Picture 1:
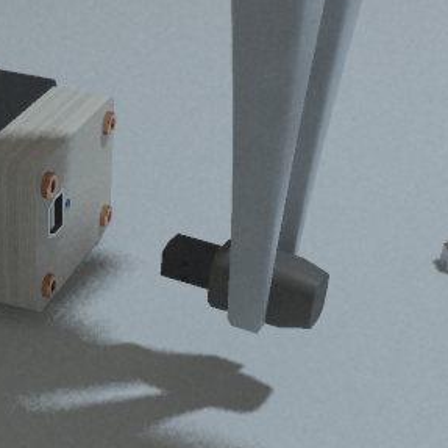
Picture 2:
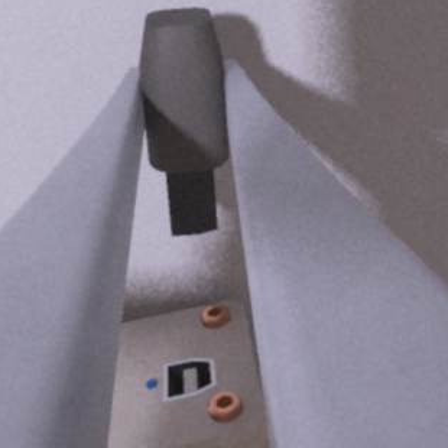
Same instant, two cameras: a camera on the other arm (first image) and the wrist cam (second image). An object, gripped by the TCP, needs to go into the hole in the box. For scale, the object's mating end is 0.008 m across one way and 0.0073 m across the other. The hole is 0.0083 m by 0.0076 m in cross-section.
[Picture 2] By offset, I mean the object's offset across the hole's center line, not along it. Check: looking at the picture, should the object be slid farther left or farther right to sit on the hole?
Farther left

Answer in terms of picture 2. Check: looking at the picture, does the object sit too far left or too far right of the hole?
Too far right

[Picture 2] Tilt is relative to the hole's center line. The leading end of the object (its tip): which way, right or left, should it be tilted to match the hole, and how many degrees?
Right, 8°

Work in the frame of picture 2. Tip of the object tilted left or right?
Left
